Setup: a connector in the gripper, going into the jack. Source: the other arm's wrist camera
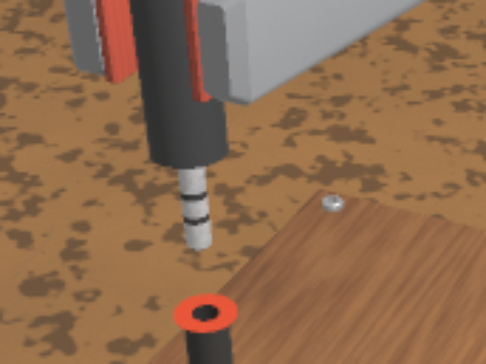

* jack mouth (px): [205, 313]
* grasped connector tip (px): [199, 246]
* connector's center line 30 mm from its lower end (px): [175, 32]
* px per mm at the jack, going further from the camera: 4.1
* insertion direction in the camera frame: [-0.03, 0.79, 0.62]
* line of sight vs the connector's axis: 61°
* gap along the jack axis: 11.5 mm
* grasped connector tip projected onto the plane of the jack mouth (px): [206, 313]

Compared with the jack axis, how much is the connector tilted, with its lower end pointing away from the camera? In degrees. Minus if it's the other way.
-4
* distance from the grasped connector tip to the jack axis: 0.1 mm
